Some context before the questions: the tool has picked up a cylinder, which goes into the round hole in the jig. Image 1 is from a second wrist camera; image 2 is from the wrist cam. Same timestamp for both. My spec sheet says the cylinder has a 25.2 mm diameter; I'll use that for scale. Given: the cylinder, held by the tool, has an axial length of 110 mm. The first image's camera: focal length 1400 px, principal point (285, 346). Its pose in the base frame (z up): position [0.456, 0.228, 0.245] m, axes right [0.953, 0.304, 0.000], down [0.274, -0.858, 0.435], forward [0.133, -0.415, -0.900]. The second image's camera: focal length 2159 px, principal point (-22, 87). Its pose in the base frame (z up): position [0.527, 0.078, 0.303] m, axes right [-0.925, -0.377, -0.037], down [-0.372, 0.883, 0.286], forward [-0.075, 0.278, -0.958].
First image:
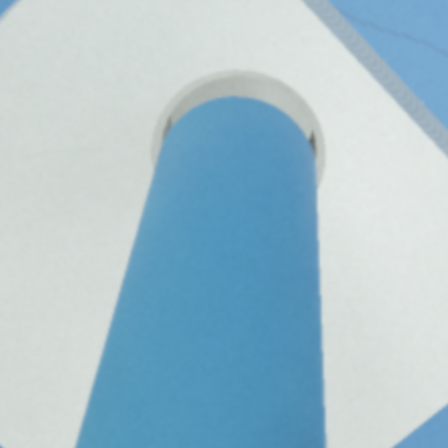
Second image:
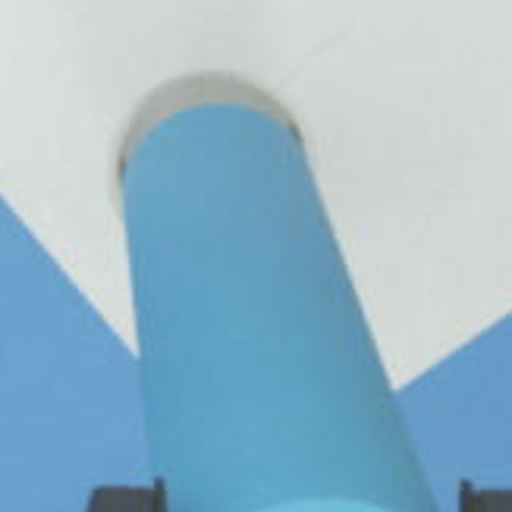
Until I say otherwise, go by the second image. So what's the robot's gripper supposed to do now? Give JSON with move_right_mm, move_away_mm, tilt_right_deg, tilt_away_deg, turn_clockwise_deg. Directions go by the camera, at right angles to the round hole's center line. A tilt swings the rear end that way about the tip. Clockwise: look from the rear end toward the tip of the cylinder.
{"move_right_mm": 0.0, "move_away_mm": 0.0, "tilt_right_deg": 0, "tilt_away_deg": 0, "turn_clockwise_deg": 0}

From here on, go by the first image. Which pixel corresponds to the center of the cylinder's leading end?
(236, 174)

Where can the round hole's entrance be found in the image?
(238, 155)

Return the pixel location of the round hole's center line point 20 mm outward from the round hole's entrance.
(234, 197)

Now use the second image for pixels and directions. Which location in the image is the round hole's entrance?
(212, 171)

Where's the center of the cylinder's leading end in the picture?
(217, 194)

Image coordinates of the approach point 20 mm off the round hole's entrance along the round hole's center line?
(223, 222)

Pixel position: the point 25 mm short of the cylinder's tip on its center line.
(233, 264)

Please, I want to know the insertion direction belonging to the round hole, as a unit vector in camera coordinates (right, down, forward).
[0.04, -0.29, 0.96]

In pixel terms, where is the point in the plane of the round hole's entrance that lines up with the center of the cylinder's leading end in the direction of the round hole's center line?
(212, 171)

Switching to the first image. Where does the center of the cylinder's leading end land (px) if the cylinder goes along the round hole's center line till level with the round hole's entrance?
(238, 155)
